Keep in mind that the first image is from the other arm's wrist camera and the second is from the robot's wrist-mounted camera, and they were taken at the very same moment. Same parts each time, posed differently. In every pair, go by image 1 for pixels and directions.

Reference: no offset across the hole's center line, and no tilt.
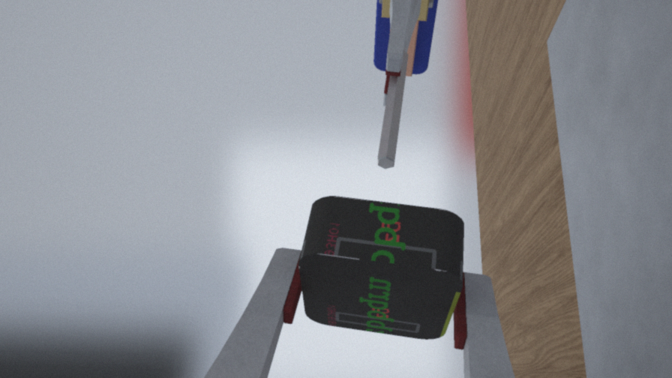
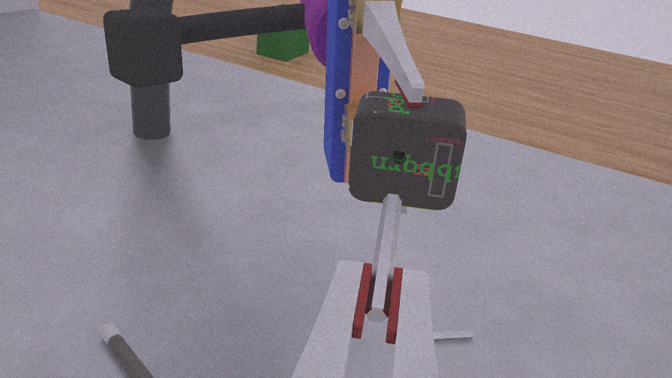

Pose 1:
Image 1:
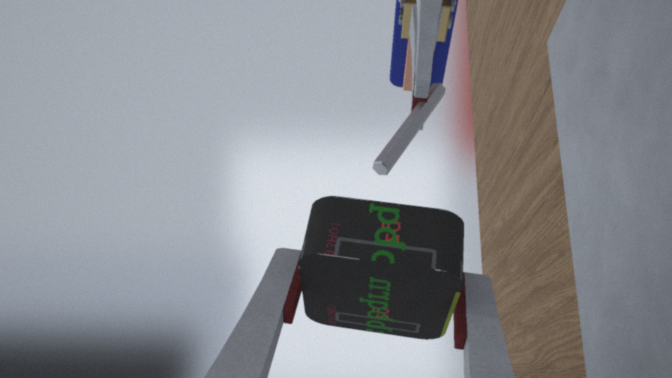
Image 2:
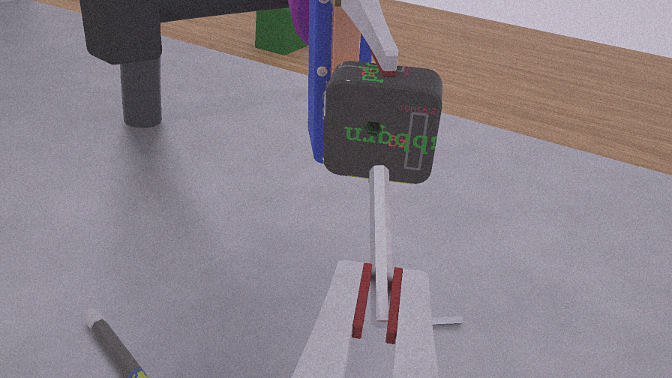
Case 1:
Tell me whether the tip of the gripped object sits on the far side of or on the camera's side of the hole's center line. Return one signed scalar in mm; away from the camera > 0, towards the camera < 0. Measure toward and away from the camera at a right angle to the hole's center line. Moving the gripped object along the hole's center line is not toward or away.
5

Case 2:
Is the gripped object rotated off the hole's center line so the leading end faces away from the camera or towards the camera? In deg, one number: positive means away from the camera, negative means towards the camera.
-8

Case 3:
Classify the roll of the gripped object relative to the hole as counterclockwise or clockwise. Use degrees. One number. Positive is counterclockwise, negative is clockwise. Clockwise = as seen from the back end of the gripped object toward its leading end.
5

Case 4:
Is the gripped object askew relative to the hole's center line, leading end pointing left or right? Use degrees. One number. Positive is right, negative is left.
-20
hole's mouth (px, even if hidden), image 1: (375, 237)
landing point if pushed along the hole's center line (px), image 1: (368, 245)

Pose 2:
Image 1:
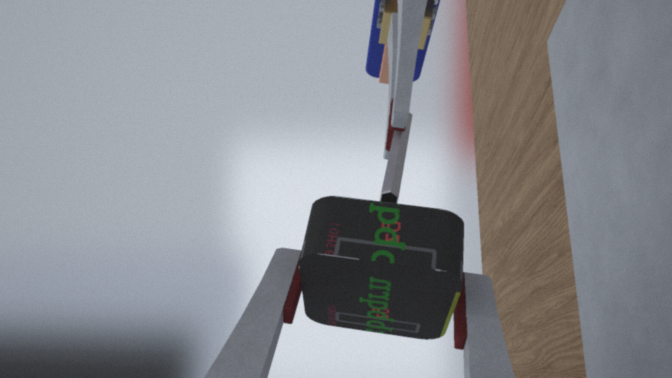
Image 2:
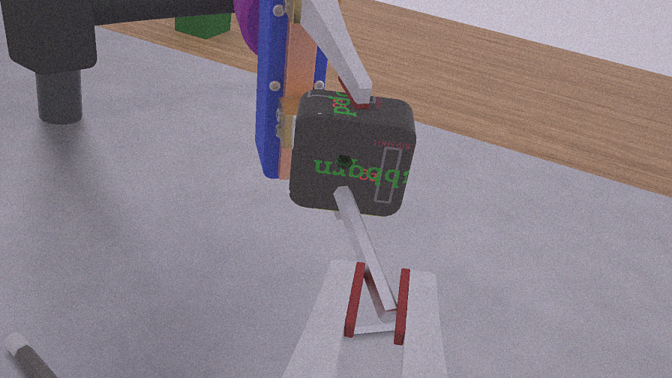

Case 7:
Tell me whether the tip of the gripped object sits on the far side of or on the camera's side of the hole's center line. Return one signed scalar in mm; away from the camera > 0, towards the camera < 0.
0

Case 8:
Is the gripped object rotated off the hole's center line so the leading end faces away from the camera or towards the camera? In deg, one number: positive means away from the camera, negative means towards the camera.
-17

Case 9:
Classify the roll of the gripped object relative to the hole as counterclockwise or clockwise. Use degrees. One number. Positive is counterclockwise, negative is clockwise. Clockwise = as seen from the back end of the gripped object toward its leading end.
5

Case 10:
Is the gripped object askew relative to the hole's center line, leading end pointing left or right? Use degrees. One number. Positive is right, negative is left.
-2
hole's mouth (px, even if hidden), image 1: (375, 237)
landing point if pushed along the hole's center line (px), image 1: (383, 238)
